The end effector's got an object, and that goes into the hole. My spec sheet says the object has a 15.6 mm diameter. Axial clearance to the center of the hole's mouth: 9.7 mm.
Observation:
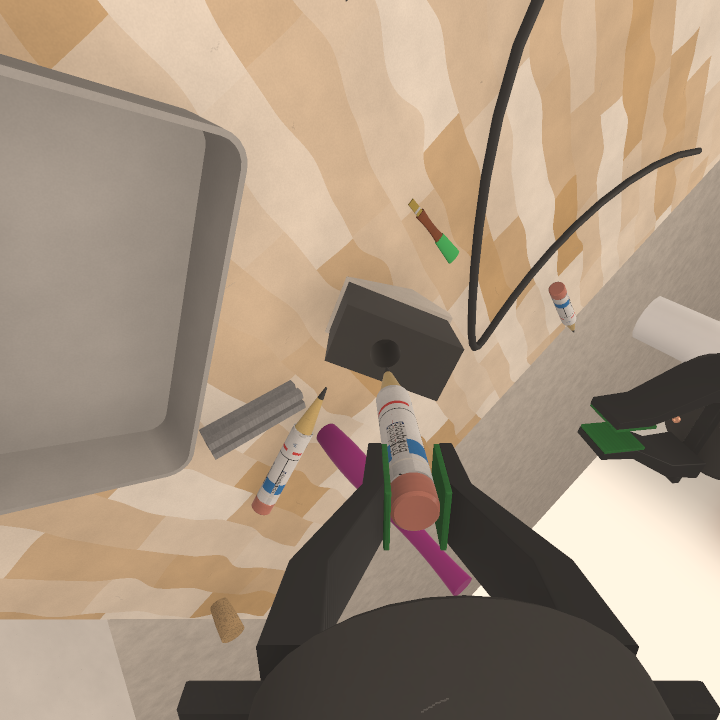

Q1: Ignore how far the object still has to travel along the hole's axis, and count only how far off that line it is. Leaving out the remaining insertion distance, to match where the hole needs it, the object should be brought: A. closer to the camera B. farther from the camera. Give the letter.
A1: A
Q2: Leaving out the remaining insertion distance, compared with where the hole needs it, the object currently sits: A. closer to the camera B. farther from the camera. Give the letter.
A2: B
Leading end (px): [386, 368]
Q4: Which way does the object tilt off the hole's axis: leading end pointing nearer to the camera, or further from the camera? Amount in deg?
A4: 0 deg
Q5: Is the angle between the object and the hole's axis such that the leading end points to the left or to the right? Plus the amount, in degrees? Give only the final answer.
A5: 1 deg left
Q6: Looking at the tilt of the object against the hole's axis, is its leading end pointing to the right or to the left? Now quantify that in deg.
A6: 1 deg left
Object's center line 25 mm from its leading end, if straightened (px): [389, 389]
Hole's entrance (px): [385, 353]
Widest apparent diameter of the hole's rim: 31 px
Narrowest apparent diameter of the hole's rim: 28 px
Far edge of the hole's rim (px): [387, 367]
